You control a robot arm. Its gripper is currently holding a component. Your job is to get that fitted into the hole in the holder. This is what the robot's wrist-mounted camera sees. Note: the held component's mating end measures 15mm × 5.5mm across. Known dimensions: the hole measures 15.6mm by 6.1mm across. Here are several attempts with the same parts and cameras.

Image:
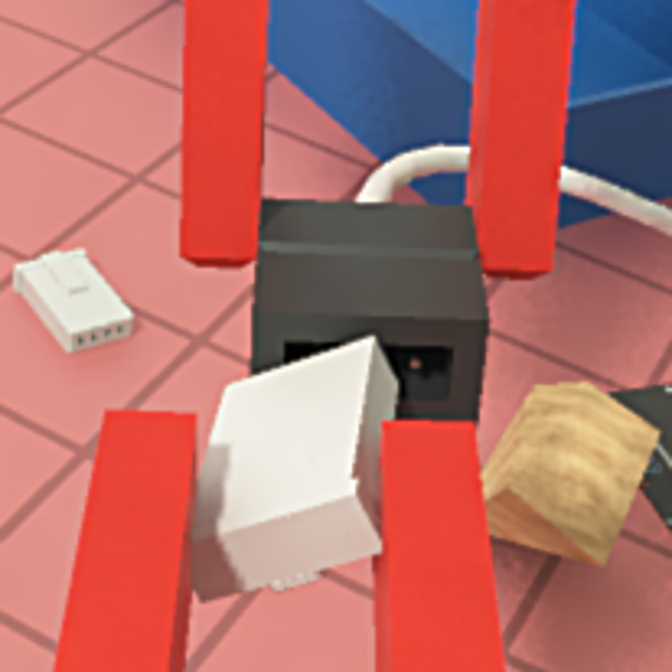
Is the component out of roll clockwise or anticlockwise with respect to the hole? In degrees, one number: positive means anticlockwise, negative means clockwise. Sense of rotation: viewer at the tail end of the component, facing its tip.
27

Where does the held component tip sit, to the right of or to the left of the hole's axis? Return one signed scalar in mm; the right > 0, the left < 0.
-5
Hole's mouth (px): (367, 371)
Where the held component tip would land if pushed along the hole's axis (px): (312, 378)
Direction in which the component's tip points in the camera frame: [0.11, -0.47, 0.88]

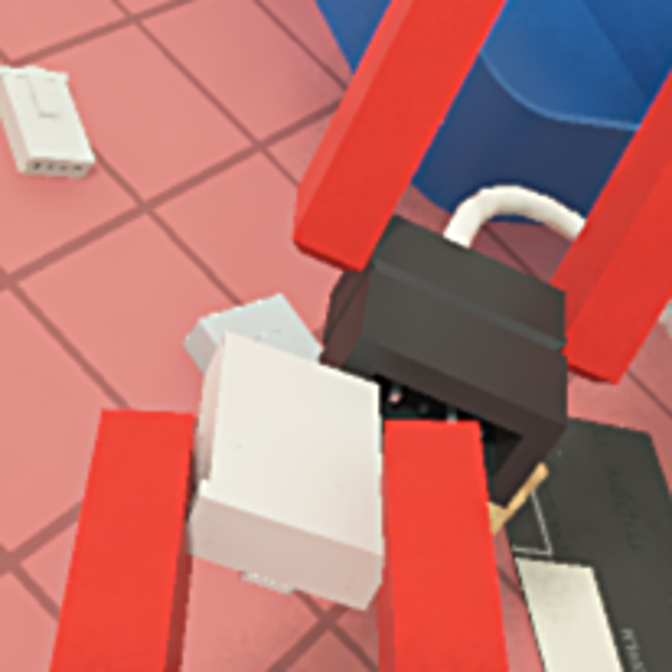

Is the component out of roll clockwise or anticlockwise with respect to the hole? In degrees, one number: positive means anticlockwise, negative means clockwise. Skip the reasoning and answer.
2

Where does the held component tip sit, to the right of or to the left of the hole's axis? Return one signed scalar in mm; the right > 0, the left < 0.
-14
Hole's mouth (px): (436, 426)
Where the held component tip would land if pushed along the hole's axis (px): (293, 370)
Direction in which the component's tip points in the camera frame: [0.01, -0.50, 0.87]

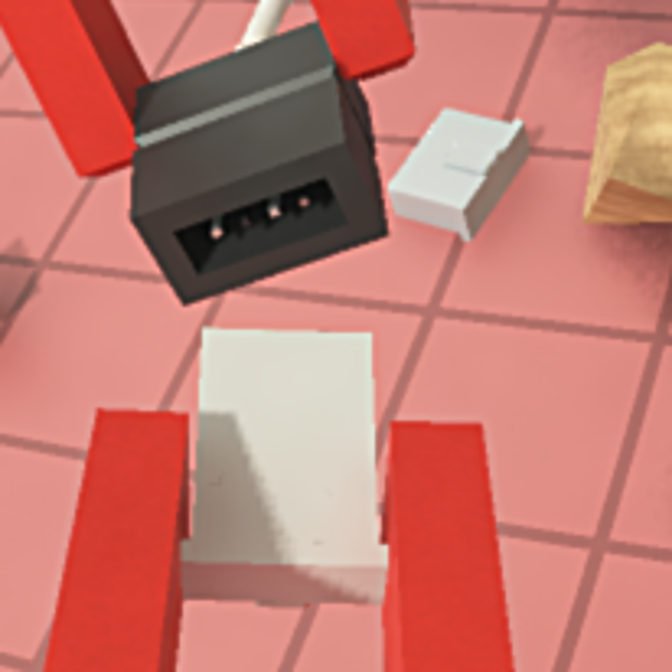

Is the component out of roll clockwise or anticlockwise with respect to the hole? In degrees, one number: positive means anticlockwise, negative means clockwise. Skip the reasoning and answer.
-24

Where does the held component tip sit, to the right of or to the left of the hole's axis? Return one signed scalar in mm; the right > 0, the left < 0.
2
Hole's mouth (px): (260, 227)
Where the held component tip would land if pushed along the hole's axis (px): (279, 260)
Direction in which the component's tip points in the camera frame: [-0.01, -0.73, 0.68]
